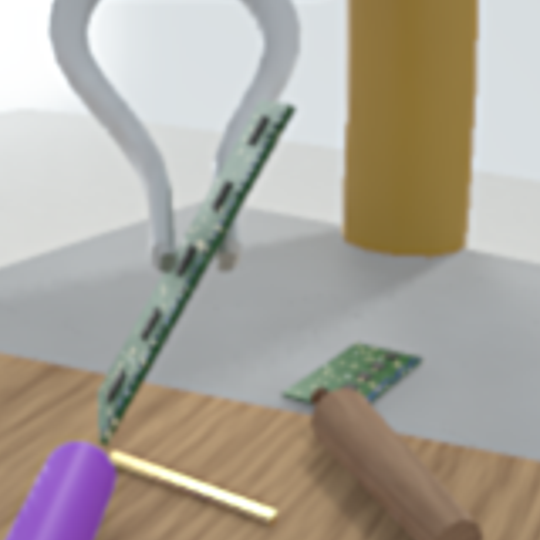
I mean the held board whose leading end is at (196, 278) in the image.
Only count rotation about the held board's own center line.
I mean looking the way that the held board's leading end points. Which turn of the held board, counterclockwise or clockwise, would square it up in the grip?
clockwise
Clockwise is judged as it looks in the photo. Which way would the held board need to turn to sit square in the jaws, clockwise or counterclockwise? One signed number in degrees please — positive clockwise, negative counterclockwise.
-29
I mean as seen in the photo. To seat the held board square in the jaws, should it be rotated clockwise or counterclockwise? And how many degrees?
counterclockwise, 29°
